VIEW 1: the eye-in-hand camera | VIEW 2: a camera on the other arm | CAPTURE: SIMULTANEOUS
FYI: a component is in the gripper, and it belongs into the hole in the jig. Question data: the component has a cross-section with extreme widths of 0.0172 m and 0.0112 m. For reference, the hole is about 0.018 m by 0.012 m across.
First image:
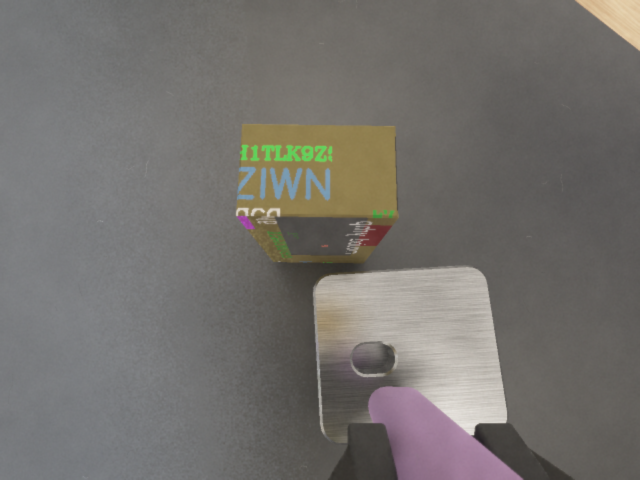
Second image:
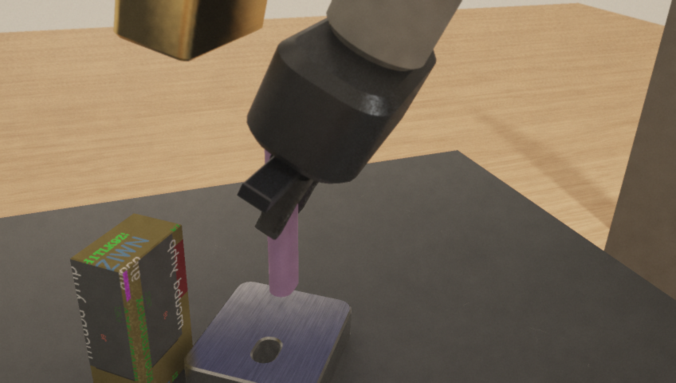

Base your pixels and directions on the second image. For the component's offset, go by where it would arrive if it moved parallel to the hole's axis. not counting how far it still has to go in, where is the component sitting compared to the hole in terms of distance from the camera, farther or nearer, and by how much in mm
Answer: nearer, 3.4 mm
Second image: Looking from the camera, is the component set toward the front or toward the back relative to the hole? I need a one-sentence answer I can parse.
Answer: It is set toward the front.
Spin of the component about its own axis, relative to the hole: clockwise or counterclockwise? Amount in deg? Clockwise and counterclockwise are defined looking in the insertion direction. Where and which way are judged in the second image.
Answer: 3° clockwise
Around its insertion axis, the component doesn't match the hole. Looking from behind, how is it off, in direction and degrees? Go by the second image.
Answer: Clockwise by 3°
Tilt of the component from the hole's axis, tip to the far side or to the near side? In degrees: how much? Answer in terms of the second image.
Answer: 2° to the far side
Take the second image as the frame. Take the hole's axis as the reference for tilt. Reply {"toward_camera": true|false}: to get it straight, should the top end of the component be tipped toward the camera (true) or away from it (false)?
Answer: {"toward_camera": false}
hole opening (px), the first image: (374, 358)
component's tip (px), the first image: (397, 406)
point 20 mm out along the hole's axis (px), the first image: (382, 364)
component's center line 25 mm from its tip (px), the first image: (415, 431)
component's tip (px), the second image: (284, 285)
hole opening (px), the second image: (266, 349)
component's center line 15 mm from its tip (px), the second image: (283, 259)
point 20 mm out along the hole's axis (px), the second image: (266, 317)
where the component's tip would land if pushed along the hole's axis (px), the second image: (284, 353)
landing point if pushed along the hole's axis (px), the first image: (376, 383)
